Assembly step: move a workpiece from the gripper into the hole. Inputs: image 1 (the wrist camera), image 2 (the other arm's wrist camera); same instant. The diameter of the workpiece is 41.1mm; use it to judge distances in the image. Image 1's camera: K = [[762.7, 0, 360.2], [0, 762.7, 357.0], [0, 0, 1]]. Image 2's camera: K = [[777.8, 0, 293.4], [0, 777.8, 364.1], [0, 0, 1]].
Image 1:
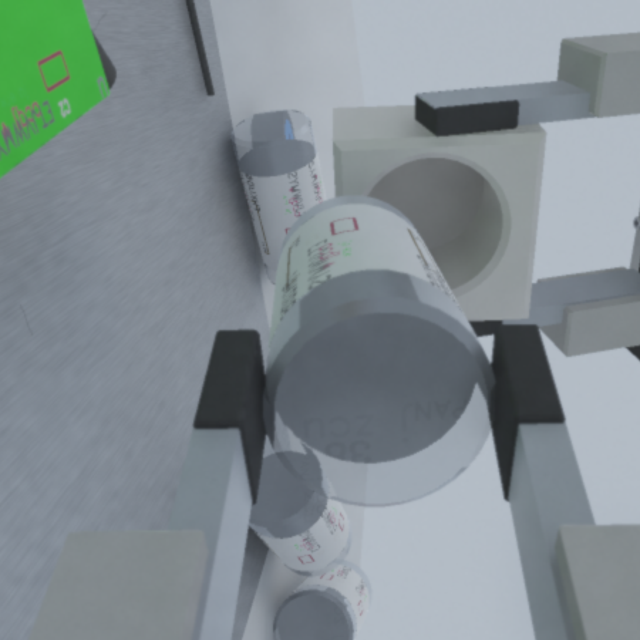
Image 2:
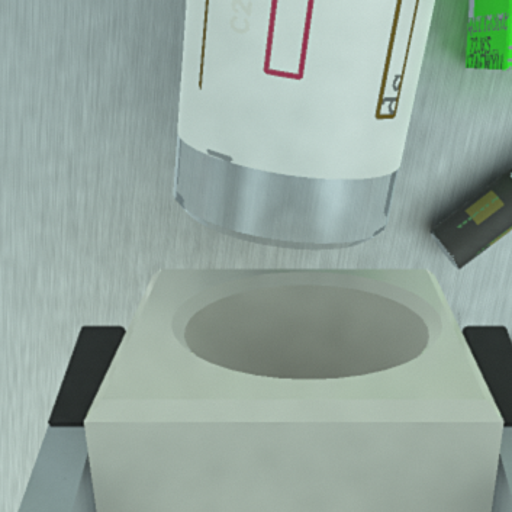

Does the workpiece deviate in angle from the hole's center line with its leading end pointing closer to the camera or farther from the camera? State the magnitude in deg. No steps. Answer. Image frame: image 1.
7.9° farther

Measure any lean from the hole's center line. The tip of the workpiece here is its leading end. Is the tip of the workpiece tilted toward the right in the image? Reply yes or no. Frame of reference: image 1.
no

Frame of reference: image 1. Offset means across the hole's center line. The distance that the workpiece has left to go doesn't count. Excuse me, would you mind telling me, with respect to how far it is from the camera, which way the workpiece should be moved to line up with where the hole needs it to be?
Nearer the camera
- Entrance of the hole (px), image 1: (431, 231)
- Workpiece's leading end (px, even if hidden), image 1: (352, 267)
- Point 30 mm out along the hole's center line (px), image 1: (443, 277)
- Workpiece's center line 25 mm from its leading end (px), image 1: (358, 296)
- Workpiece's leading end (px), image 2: (280, 213)
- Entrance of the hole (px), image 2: (306, 317)
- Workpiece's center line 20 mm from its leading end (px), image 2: (295, 106)
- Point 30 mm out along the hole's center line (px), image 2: (308, 139)
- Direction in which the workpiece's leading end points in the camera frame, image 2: [-0.14, 0.86, 0.48]
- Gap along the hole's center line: 1.19 cm
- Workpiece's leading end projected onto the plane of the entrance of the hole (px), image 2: (280, 271)
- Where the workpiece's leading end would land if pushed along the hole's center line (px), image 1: (351, 250)
